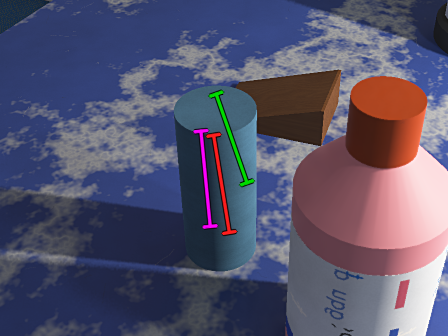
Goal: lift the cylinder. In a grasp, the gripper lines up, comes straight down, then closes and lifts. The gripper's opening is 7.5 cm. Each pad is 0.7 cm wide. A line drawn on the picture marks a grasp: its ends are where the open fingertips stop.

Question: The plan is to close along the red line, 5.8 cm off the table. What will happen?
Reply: It's held firmly, and lifts cleanly.
